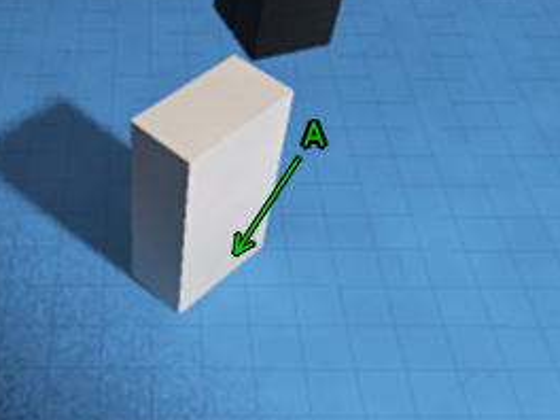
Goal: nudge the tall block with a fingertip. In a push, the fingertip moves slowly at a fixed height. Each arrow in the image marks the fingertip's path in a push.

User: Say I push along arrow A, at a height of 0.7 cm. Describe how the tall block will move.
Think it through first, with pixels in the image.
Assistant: The push goes from [298, 159] to [236, 253].
In the image, it goes mostly down.
The center of mass is at [205, 191]. Projected to the push's height, it's at [199, 249].
The push's line passes right of the center of mass.
Pushing down, right of the center of mass, turns it clockwise.
Answer: It slides, and turns clockwise by about 30° (seen from above).
